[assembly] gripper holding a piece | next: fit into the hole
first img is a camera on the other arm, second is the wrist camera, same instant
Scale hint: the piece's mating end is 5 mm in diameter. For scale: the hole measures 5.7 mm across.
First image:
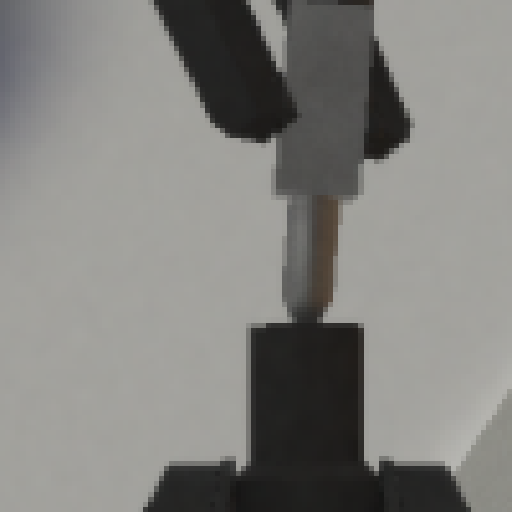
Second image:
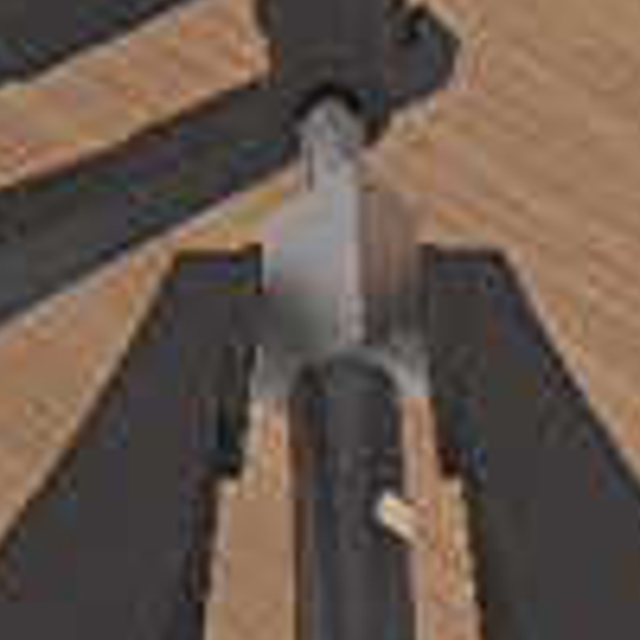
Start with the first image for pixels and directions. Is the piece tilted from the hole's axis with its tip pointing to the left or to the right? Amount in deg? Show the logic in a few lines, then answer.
Tip at [304, 322]
20 mm back along its center line: [321, 112]
If it were straight, that would be at [302, 113]
The difference has a component of 19.0 px to the right
At about 10.5 px/mm, that's 19.0 / 10.5 = 1.8 mm
Its tail end leans asin(1.8 / 20) = 5° that way, so its tip points to the left
Answer: 5 degrees left
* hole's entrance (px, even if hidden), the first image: [305, 325]
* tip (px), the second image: [330, 110]
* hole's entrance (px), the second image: [329, 109]
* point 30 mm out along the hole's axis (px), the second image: [329, 370]
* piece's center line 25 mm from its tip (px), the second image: [341, 344]
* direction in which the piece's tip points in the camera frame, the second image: [-0.05, -0.73, 0.68]
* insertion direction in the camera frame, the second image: [-0.02, -0.67, 0.75]
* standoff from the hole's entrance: 0.3 mm
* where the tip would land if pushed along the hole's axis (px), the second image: [330, 108]
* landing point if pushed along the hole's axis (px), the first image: [304, 325]
